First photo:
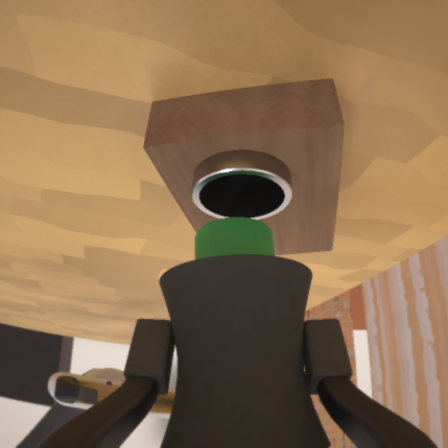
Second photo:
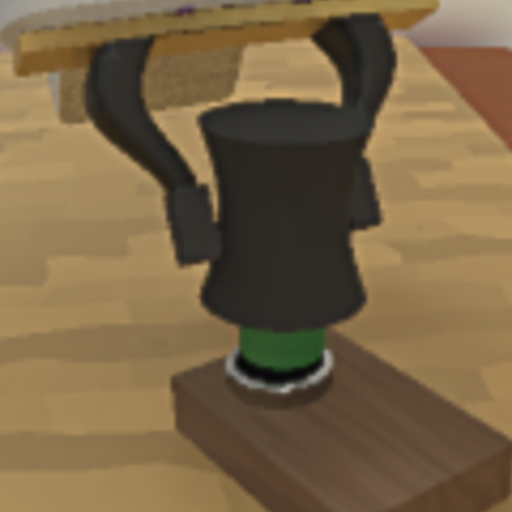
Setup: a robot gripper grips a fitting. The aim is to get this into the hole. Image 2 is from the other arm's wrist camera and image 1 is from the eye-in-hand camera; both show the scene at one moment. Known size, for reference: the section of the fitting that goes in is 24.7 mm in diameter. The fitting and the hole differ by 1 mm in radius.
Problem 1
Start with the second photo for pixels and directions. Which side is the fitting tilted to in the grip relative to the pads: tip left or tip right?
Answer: left

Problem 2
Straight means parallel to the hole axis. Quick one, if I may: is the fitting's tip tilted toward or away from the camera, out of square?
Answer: Toward

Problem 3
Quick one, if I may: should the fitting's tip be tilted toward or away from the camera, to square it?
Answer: Away

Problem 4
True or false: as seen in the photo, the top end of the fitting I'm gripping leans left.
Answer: False

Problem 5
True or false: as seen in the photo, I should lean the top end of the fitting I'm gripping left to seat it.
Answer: True

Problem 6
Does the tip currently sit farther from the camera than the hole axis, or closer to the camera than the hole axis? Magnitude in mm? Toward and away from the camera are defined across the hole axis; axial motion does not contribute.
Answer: 8.4 mm closer

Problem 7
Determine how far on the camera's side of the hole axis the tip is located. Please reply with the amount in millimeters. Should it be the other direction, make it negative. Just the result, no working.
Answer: 8.4

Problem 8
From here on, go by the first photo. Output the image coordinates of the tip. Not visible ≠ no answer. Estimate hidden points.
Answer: [233, 235]

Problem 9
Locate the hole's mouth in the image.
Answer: [241, 198]

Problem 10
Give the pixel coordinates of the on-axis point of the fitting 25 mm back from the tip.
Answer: [237, 311]

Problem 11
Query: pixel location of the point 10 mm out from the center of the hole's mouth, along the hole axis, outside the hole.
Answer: [242, 227]

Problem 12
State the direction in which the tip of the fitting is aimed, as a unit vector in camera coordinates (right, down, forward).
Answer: [-0.05, -0.85, 0.53]

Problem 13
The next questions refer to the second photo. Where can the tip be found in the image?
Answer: [282, 348]

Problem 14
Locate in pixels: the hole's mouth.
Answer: [279, 360]

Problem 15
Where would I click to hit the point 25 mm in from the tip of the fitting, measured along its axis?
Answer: [283, 265]

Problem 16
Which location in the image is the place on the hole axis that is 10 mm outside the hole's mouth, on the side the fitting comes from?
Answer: [278, 329]

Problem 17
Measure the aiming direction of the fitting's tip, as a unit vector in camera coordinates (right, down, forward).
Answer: [-0.06, 0.90, 0.43]

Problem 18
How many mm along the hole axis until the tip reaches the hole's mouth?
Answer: 8.7 mm

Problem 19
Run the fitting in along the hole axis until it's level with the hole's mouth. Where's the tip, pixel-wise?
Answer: [283, 374]

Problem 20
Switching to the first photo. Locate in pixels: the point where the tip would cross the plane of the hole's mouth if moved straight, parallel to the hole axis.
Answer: [233, 211]

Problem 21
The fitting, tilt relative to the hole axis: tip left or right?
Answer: left

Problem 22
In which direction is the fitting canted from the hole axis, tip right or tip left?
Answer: left
